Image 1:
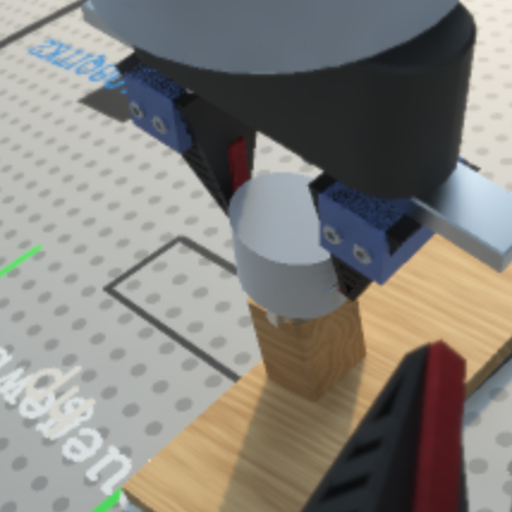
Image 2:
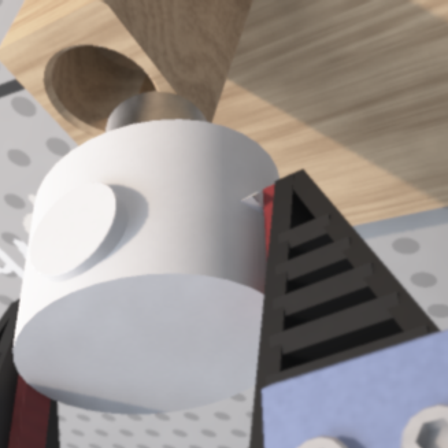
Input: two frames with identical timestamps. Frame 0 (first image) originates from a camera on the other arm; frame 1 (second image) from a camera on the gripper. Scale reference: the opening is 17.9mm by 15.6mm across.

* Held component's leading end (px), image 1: (296, 304)
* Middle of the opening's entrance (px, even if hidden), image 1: (300, 288)
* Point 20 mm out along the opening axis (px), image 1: (289, 232)
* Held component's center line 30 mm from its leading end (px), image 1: (291, 233)
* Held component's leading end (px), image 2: (157, 130)
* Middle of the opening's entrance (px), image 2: (102, 95)
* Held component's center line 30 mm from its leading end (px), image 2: (150, 306)
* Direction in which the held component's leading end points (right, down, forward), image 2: [0.04, -0.82, 0.56]
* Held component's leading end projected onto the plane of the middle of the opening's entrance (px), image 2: (161, 120)
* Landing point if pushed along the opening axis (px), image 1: (297, 309)
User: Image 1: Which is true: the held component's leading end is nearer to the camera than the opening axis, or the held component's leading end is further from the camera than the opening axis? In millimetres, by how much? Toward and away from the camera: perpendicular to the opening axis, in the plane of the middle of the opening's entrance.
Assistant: Nearer, 8.5 mm
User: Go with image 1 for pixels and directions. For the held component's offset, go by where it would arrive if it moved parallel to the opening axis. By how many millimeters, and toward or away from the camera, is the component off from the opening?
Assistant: 8.5 mm toward the camera.
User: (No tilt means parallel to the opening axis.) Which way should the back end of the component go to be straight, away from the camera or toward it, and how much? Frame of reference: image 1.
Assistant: Away from the camera, 14.0 degrees.
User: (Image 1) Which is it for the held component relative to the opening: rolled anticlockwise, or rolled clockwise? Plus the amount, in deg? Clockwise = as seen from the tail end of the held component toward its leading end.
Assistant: Clockwise, 1.5°
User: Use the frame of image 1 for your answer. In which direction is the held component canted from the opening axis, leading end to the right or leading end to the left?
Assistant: Left
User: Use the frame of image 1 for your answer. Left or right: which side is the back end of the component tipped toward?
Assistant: Right
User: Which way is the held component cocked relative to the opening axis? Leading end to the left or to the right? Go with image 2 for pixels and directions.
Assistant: Left
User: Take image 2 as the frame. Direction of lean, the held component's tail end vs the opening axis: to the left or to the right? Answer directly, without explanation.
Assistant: Right
